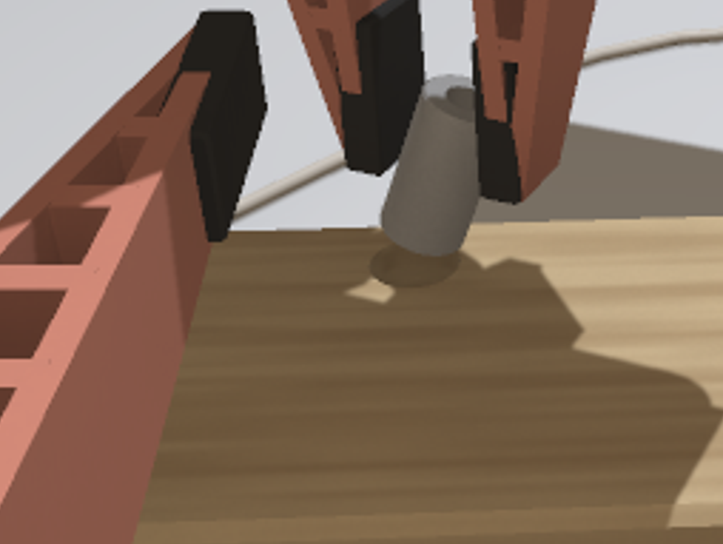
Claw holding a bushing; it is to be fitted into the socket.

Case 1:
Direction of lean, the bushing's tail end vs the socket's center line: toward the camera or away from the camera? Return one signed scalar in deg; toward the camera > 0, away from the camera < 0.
+6
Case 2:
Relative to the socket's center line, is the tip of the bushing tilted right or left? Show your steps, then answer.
Tip at (422, 227)
20 mm back along its center line: (460, 118)
If it were straight, that would be at (413, 108)
The difference has a component of 45.9 px right
At about 6.97 px/mm, that's 45.9 / 6.97 = 6.6 mm
Its tail end leans asin(6.6 / 20) = 19° that way, so its tip points left
So: Left
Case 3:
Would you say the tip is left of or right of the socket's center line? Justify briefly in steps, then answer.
Tip at (422, 227), socket at (414, 262)
Gap along the axis ≈ 5.3 mm
Pushed straight in, it lands at (424, 257)
Its miss has a component of 10.2 px right
Scale that way ≈ 6.7 px/mm
Offset = 10.2 / 6.7 = 1.5 mm
So: Right
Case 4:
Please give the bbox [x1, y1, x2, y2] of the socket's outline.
[369, 239, 460, 288]
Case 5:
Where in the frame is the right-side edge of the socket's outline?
(460, 258)
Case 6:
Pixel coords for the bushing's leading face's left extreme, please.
(379, 219)
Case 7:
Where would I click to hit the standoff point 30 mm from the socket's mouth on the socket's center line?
(400, 83)
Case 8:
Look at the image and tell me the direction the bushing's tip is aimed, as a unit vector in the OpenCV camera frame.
[-0.33, 0.84, 0.44]
